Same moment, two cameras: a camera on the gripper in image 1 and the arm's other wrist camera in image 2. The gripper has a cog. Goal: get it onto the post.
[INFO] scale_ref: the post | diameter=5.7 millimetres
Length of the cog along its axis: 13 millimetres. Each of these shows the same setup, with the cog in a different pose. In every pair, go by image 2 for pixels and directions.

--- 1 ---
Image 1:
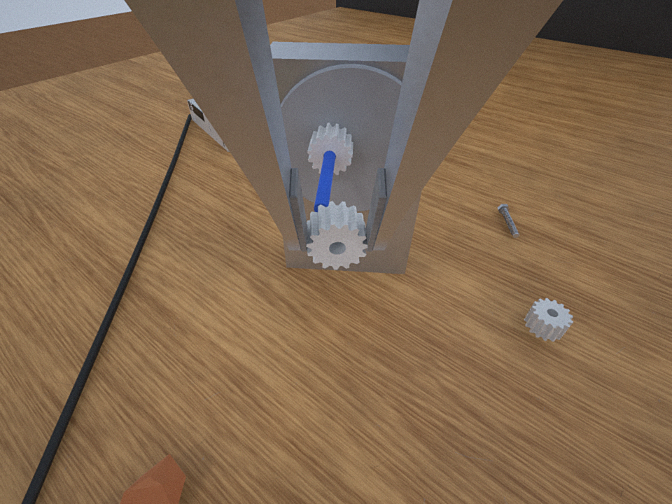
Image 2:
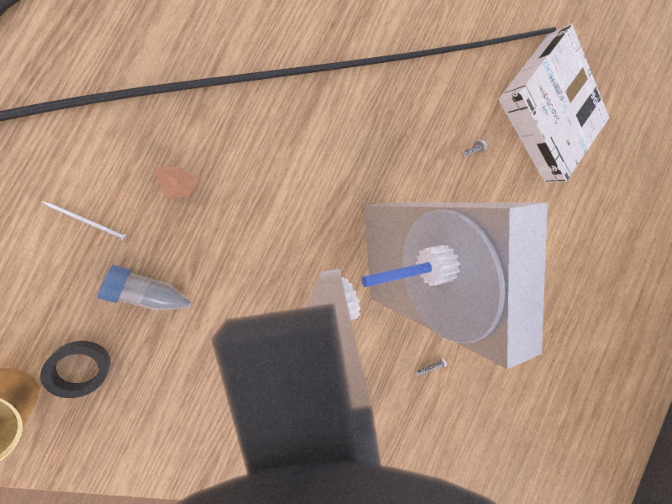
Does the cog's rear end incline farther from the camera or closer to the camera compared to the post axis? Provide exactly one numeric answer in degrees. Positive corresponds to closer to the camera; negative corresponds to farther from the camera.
-2

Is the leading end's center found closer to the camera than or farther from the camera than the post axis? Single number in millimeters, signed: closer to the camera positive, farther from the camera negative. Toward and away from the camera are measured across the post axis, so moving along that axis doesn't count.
-2

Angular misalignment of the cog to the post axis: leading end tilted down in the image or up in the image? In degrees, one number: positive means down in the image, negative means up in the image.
-6

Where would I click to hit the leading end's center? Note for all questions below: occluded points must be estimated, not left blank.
(349, 297)

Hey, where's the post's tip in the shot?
(364, 281)

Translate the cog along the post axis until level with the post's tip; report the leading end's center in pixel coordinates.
(365, 293)

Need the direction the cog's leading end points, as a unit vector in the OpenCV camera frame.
[0.88, -0.27, 0.38]

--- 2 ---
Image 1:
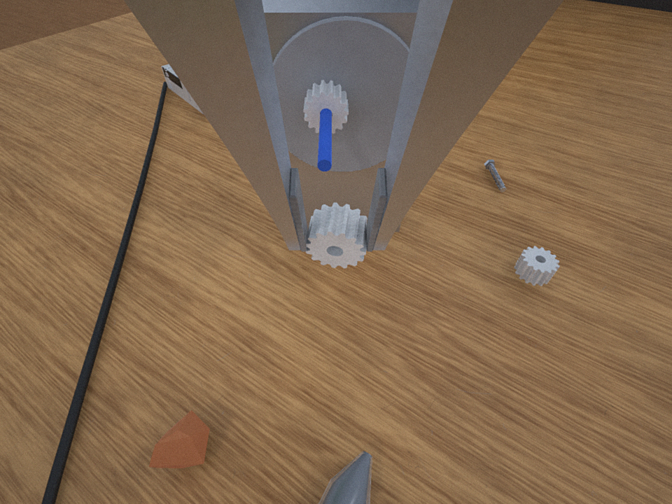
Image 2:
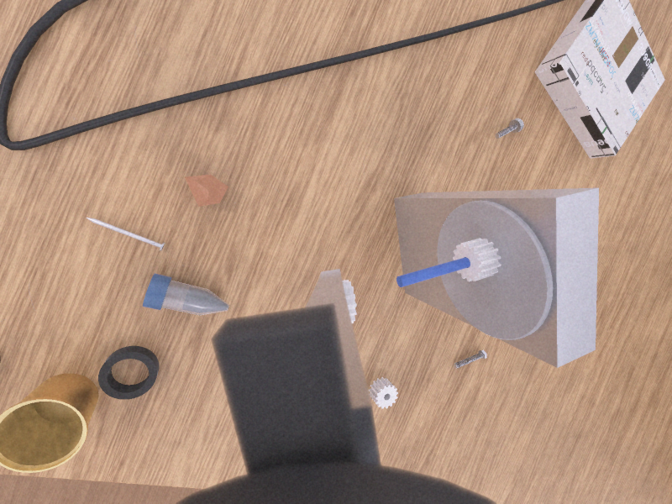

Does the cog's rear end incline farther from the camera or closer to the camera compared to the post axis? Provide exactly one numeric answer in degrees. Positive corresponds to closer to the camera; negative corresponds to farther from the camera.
-3

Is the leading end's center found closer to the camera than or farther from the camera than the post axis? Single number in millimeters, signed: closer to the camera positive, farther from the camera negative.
-10

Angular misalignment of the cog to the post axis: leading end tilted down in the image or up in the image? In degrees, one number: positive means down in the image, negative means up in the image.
10

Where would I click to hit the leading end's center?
(350, 301)

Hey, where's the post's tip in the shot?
(399, 281)

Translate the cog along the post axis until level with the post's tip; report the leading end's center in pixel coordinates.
(392, 288)

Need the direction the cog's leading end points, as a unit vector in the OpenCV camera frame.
[0.97, -0.07, 0.24]

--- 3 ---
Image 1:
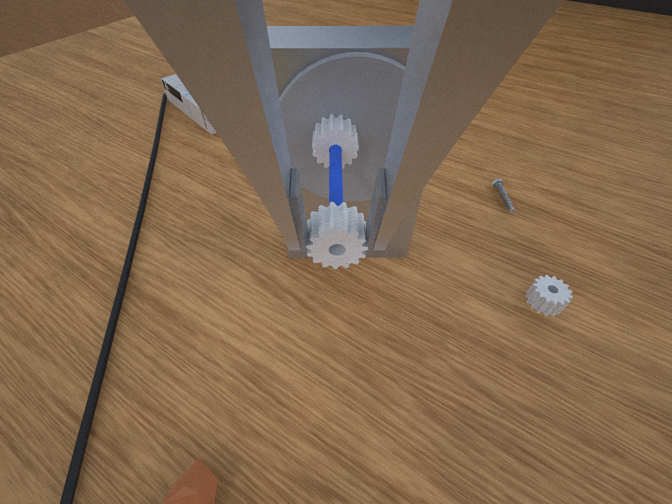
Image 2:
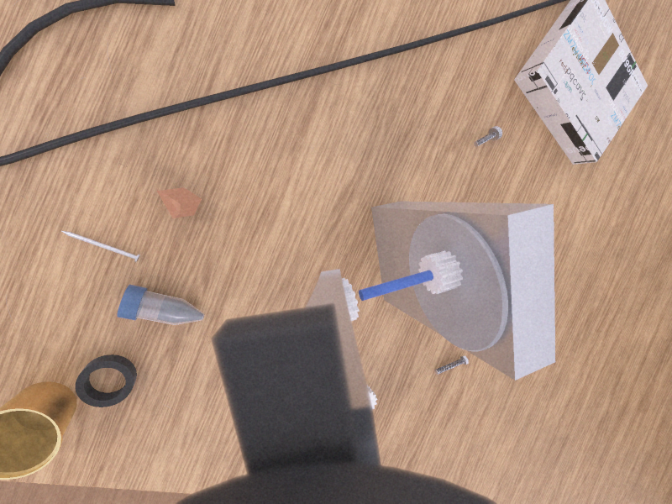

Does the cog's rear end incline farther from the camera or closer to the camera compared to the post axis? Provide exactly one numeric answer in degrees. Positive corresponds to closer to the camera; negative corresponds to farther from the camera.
0

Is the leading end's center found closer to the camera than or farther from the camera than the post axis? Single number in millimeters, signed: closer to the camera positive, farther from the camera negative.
0

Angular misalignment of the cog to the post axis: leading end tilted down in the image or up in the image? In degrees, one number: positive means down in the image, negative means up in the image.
0

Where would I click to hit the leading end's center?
(349, 298)

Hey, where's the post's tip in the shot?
(361, 295)

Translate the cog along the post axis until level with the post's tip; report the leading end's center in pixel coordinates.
(361, 295)

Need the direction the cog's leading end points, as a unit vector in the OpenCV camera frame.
[0.93, -0.23, 0.30]
